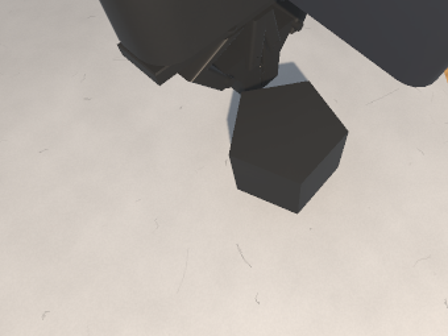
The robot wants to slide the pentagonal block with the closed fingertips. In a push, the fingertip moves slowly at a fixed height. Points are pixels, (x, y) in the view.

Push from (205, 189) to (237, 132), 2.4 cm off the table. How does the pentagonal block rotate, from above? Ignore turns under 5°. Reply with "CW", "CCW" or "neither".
CW
